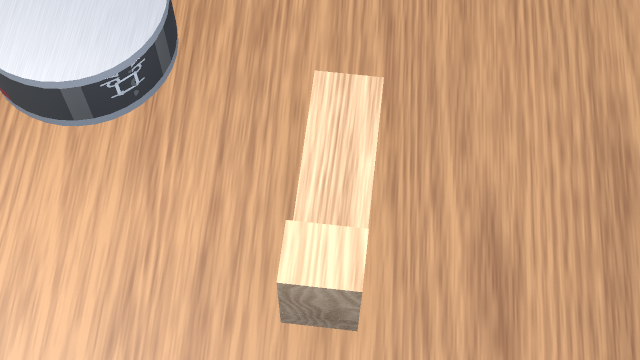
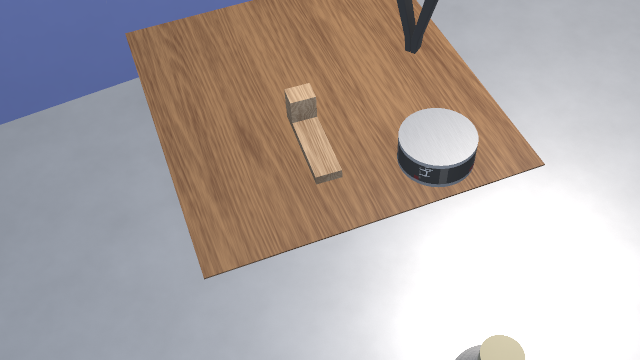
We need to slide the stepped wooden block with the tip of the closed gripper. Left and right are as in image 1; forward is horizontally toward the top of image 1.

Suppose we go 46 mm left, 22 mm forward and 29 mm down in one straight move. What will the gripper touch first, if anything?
Nothing
